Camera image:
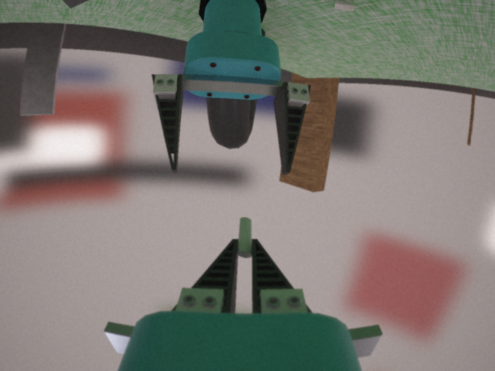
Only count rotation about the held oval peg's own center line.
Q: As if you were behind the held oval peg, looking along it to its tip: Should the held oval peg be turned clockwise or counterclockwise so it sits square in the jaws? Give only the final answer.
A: Counterclockwise
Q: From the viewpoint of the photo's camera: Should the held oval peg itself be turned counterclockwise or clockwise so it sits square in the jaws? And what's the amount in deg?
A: Counterclockwise, 15.5°
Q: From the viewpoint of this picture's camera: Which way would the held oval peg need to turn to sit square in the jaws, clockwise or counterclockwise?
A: Counterclockwise
